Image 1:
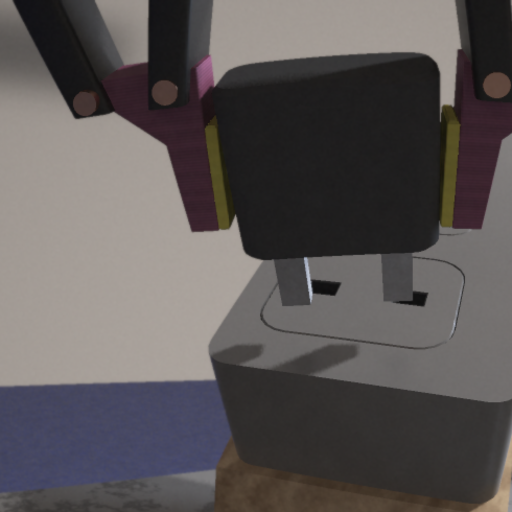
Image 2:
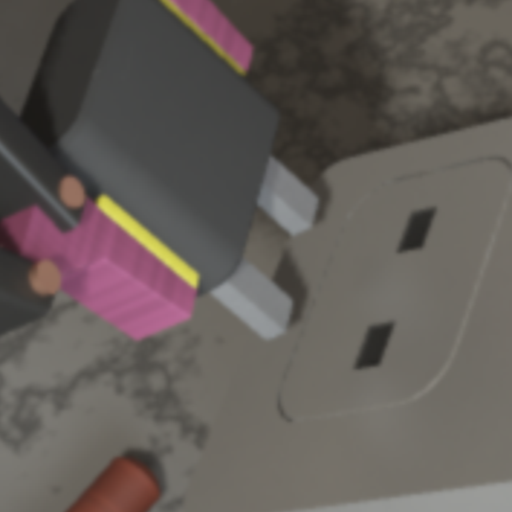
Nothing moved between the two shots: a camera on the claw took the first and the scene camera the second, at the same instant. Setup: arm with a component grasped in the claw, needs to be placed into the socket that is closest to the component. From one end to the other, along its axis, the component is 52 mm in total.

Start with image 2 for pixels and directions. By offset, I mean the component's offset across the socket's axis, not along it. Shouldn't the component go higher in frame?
Yes
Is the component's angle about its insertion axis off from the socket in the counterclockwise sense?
Yes.
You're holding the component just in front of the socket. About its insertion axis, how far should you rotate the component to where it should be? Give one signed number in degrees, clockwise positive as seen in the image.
+13°
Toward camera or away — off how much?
12.2 mm away from the camera.
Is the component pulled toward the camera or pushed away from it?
pushed
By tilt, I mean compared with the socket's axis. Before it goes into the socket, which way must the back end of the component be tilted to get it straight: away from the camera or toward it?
The back end must be tilted 3° toward the camera.
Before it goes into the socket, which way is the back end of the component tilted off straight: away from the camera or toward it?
The back end is tilted 3° away from the camera.
